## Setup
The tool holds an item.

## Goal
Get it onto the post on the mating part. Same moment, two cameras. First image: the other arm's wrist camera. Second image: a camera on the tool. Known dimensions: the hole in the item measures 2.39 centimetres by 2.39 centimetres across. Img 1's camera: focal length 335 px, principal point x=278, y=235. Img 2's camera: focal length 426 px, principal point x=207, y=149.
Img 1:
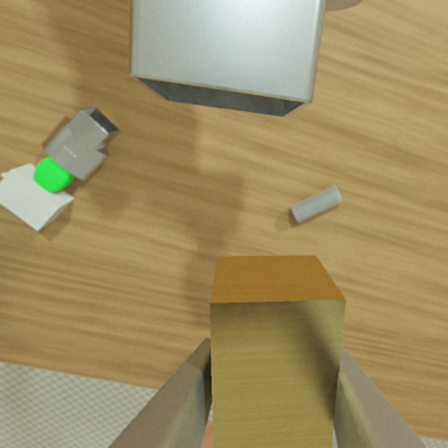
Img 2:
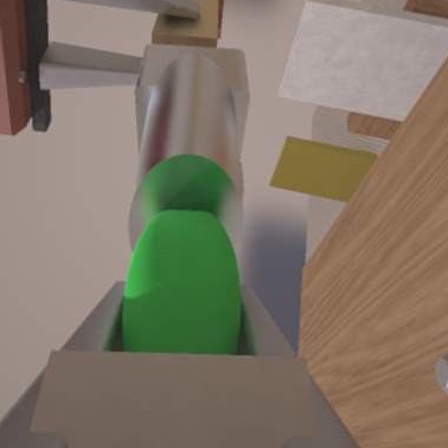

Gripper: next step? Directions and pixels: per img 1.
Tilt the item's tail end 5° left, pivoting on its leading end. Shift the item 8.9 mm right and 4.1 mm toward the camera. Then guide it straight on.
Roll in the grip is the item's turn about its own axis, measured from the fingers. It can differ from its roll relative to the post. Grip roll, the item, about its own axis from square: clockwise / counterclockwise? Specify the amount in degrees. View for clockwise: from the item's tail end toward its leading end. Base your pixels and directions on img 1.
0°
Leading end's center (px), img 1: x=225, y=101
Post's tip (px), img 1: x=272, y=274
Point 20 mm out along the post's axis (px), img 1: x=275, y=169
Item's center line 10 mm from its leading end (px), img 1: x=230, y=39
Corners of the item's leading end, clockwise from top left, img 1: x=124, y=74, x=315, y=102, x=287, y=118, x=163, y=100
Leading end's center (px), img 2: x=193, y=88
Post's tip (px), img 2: x=183, y=66
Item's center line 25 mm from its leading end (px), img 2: x=190, y=148
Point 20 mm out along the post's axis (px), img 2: x=179, y=94
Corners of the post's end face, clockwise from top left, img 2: x=151, y=33, x=217, y=38, x=212, y=96, x=151, y=91
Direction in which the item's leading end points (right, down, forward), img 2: [0.00, -0.67, 0.74]
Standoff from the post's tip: 31.2 mm
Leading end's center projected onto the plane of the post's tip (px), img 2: x=197, y=43
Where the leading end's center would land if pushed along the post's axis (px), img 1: x=227, y=266
